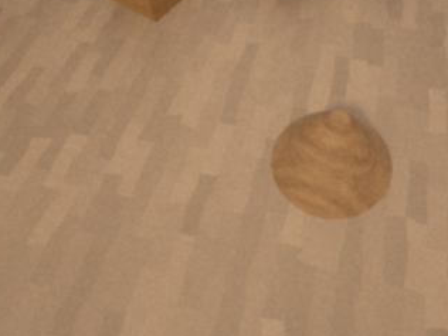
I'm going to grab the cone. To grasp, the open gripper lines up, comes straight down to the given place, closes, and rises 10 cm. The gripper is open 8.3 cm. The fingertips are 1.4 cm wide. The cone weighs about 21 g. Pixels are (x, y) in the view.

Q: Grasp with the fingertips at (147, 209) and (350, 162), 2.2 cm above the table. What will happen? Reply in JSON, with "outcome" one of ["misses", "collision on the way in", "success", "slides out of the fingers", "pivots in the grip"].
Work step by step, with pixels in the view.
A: Way in: a finger hits the cone at (348, 135).
Answer: {"outcome": "collision on the way in"}
